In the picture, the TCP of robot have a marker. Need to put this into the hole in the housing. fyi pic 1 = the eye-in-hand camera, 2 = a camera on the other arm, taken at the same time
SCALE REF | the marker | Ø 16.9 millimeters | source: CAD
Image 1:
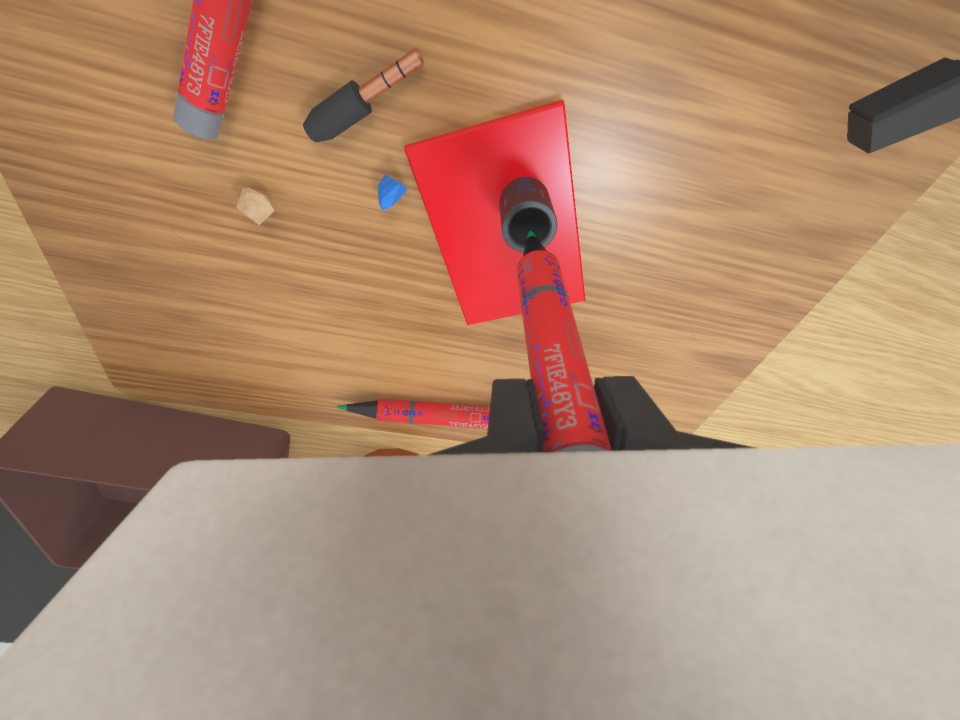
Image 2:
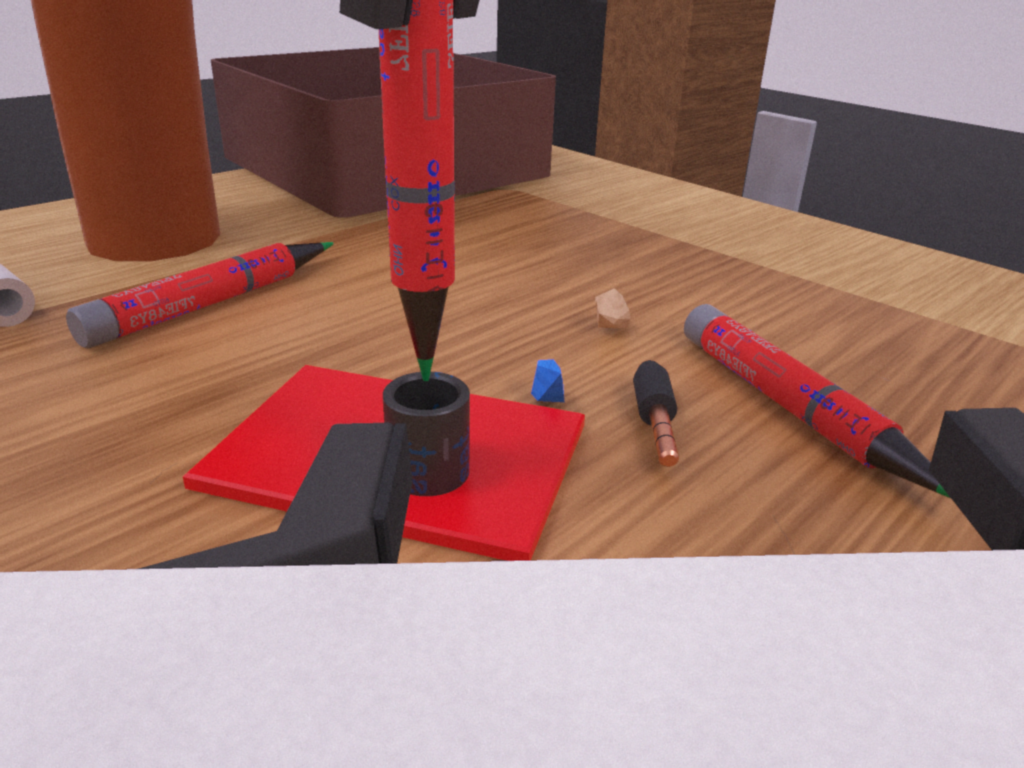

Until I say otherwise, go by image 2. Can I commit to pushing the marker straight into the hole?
Yes. It's lined up and straight, so slide it straight in.

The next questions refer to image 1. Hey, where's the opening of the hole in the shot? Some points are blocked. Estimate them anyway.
[529, 228]

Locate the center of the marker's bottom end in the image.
[530, 232]

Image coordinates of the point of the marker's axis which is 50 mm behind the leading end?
[543, 298]

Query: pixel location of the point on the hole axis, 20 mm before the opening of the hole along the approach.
[534, 250]

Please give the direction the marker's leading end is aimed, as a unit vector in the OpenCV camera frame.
[-0.01, -0.69, 0.73]

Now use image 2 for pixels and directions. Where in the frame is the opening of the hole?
[426, 391]

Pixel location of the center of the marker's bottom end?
[425, 379]

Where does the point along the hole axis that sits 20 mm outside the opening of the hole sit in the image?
[424, 328]

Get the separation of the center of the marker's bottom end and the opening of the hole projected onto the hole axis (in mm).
4.0 mm

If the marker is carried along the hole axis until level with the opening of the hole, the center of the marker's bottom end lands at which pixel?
[426, 391]

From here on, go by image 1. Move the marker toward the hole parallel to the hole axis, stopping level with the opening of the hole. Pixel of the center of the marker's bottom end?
[529, 228]
